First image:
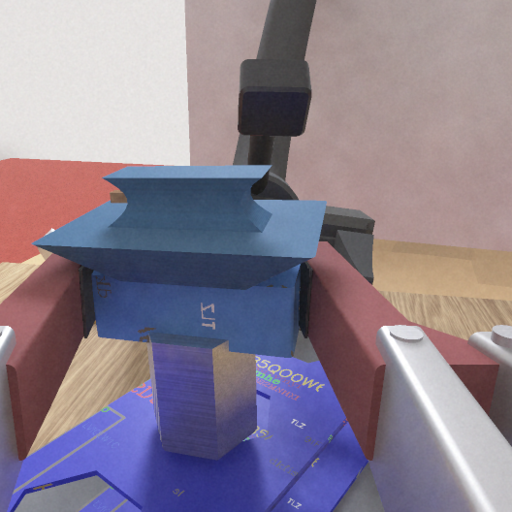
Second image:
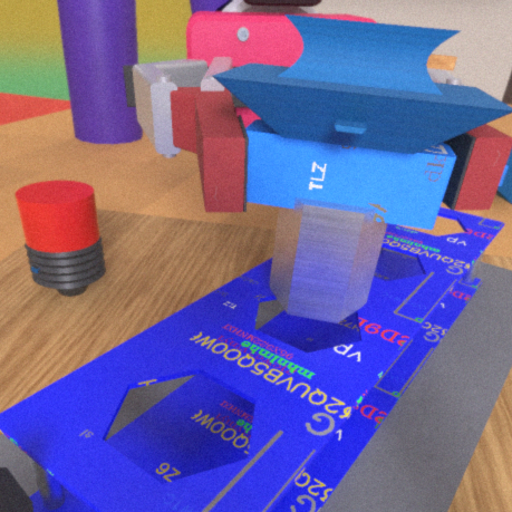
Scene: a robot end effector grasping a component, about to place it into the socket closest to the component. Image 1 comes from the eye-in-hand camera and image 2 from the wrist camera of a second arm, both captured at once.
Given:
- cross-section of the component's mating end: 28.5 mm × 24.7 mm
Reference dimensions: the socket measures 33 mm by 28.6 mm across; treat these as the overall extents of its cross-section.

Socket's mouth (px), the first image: (217, 408)
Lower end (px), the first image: (204, 424)
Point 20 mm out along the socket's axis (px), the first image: (216, 347)
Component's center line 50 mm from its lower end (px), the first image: (192, 247)
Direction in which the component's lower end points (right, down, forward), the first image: [0.06, 0.94, 0.34]
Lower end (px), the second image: (316, 298)
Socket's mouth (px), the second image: (307, 318)
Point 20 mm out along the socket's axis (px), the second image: (317, 252)
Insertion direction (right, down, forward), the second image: [-0.05, 0.82, 0.56]
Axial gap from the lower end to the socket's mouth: 1.6 mm
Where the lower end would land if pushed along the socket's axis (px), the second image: (315, 302)
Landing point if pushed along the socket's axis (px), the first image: (204, 429)
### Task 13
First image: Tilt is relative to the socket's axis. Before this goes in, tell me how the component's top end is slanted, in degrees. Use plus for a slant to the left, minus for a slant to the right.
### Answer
+2°
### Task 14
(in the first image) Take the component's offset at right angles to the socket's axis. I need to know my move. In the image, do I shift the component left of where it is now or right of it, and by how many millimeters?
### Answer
Right of it, 3.8 mm
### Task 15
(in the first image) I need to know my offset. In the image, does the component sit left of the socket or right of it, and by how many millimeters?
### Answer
Left of it, 3.8 mm
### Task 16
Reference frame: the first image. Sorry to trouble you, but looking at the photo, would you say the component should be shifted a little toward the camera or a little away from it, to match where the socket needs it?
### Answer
away
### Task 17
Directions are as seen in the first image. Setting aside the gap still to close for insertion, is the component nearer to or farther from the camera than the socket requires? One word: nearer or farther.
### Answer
nearer
